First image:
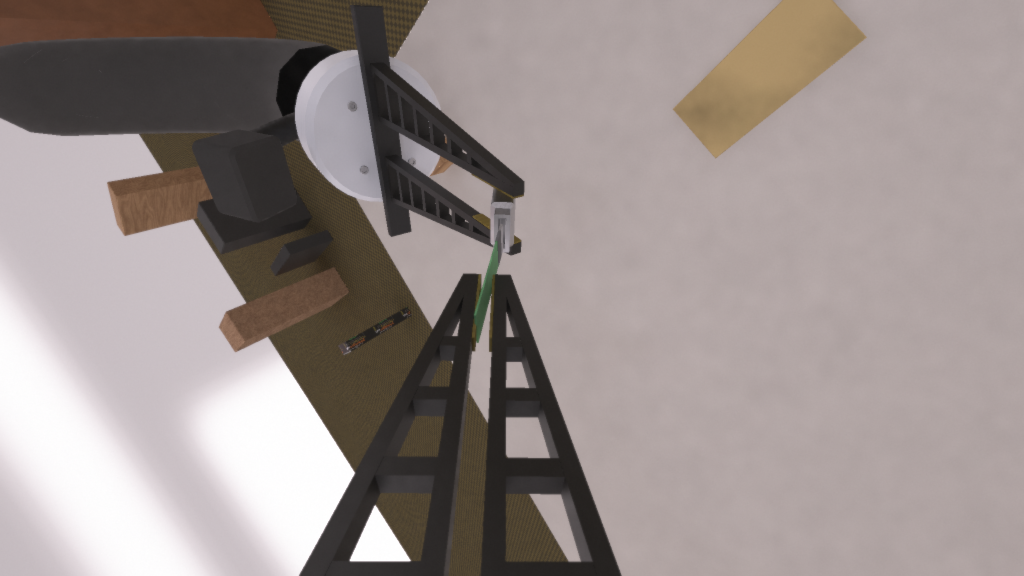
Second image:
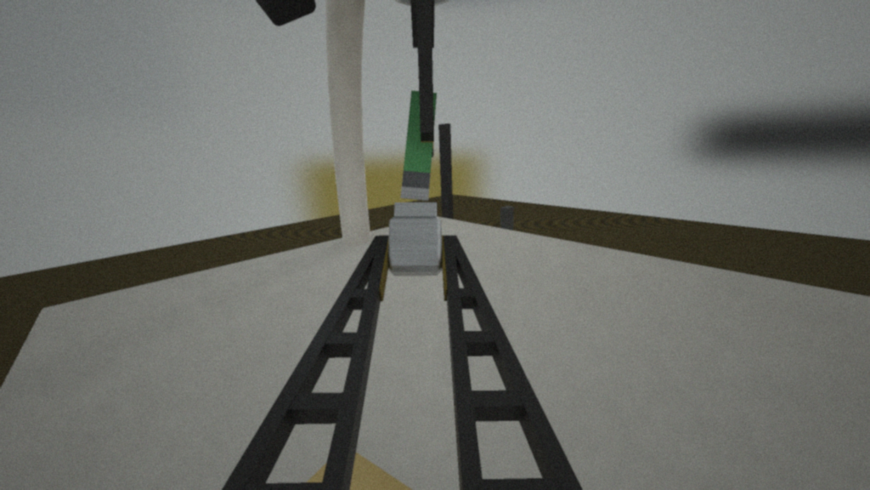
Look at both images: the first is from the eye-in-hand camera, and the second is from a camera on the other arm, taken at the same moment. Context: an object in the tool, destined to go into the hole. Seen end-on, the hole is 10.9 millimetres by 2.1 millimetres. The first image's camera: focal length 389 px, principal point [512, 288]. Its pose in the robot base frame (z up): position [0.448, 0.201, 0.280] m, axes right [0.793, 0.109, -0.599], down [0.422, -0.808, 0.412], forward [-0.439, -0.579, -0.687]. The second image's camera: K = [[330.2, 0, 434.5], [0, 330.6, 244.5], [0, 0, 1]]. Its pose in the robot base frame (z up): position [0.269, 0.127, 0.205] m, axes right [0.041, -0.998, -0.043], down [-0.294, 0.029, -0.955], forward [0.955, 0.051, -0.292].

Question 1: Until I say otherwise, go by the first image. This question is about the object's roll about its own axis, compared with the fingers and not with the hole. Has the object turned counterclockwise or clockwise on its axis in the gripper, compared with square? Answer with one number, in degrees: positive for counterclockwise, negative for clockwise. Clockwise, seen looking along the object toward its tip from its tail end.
3

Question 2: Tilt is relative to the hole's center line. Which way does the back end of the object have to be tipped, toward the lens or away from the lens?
Toward the lens

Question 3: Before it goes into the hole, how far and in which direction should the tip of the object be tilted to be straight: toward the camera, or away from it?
5° away from the camera

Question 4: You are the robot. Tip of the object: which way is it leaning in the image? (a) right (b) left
a

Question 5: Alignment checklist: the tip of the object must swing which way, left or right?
left

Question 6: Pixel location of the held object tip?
[501, 236]

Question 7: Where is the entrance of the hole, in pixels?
[501, 234]

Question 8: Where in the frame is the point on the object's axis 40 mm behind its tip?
[478, 322]

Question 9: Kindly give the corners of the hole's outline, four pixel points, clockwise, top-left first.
[498, 219], [505, 219], [504, 248], [498, 248]

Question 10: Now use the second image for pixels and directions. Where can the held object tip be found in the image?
[414, 199]

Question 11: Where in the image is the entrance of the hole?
[415, 205]

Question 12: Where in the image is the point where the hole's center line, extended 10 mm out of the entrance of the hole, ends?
[416, 180]

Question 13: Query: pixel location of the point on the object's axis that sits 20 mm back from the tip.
[419, 146]

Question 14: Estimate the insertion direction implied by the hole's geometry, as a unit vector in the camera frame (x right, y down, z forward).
[0.01, 0.95, -0.33]

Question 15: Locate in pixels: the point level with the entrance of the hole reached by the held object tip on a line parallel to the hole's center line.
[414, 206]

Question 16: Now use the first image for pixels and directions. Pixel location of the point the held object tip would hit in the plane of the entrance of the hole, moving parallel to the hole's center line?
[502, 232]
